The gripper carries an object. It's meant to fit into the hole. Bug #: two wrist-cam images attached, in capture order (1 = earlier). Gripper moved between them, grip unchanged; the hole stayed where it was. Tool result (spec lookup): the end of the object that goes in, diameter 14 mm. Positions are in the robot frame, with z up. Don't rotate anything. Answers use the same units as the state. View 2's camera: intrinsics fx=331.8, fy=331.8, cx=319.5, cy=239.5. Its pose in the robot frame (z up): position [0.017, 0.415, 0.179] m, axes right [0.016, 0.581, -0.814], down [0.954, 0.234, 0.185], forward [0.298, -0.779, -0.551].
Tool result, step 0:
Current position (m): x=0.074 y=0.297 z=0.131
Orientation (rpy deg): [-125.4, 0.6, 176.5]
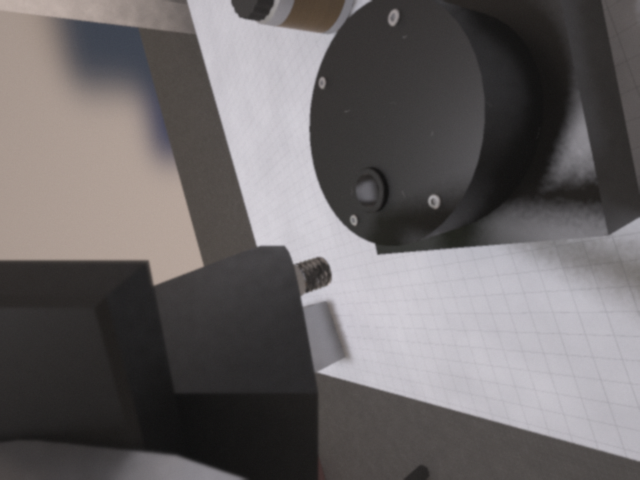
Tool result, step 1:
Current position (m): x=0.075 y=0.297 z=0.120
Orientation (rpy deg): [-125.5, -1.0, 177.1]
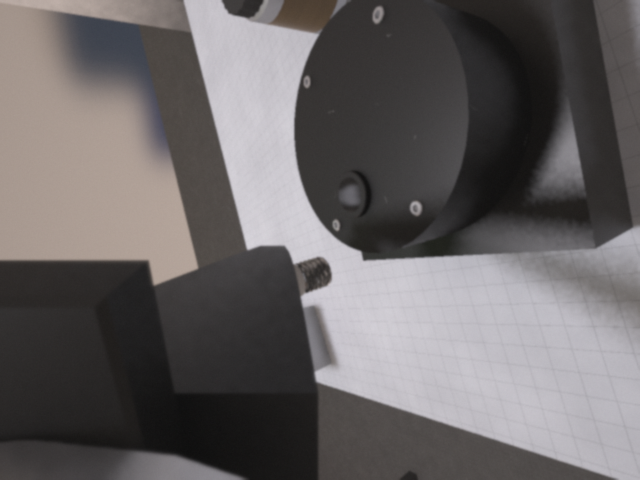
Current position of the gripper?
x=0.075 y=0.297 z=0.120
